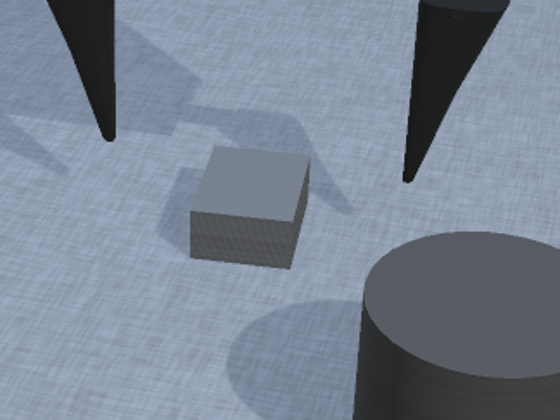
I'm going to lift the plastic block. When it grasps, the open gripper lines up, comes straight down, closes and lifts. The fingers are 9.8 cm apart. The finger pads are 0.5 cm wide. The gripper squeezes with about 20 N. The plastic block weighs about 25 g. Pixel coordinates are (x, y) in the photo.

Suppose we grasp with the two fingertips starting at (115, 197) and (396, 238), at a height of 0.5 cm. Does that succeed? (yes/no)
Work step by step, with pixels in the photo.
Way in: clear.
The fingers overlap it by 1.4 cm from their tips.
Width at the pads: 3.3 cm
Once gripped, the pads press on it head-on.
Weight: about 25 g
Center of mass: (251, 205), 0.1 cm horizontally from the middle of where it's gripped
The pads can hold that.
Answer: yes
